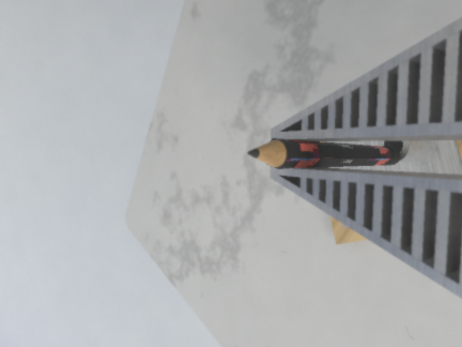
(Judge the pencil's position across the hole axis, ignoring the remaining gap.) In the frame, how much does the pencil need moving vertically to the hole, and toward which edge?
5.6 mm, toward the top edge
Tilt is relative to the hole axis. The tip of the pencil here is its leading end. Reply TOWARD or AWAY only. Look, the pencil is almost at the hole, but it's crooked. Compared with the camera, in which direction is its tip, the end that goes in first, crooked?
AWAY
